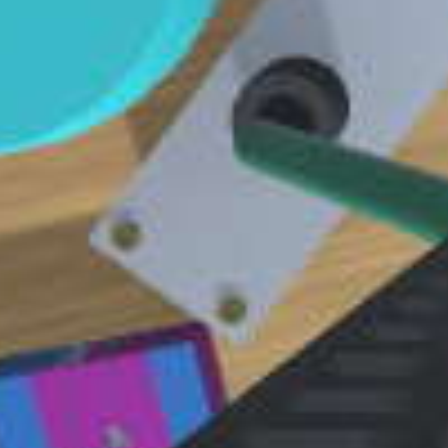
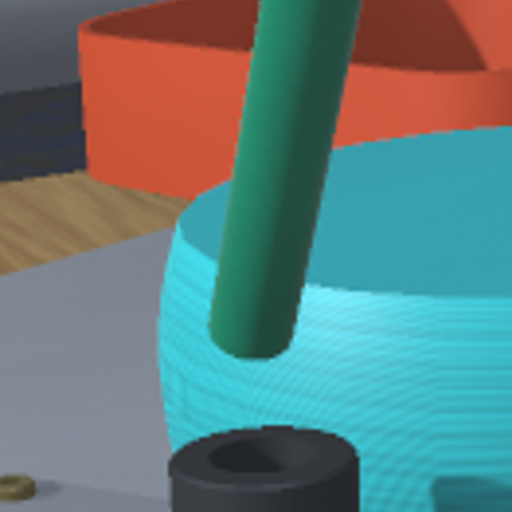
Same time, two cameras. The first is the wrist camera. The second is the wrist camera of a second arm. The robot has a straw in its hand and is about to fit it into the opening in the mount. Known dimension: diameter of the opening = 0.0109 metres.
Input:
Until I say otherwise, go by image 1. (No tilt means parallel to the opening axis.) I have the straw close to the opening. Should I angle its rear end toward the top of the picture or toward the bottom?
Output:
Bottom
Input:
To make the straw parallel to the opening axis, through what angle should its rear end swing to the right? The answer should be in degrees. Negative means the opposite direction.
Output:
-31
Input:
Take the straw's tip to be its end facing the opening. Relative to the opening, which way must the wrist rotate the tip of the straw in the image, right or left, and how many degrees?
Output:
Right, 31 degrees
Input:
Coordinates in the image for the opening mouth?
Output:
[283, 123]
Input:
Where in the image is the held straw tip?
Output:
[258, 144]
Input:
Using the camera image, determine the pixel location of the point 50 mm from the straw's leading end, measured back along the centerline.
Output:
[376, 187]
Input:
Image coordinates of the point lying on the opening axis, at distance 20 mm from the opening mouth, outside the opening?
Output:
[258, 155]
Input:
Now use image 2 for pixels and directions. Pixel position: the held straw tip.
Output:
[250, 328]
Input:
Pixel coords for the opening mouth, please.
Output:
[262, 454]
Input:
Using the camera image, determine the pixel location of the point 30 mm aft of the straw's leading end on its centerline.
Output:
[294, 90]
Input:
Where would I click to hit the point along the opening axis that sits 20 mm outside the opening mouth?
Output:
[252, 254]
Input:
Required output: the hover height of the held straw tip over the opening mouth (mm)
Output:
12.3 mm
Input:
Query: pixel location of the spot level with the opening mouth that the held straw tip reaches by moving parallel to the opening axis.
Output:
[256, 449]
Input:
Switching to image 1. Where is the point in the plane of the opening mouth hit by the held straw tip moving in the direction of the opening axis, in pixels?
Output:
[273, 125]
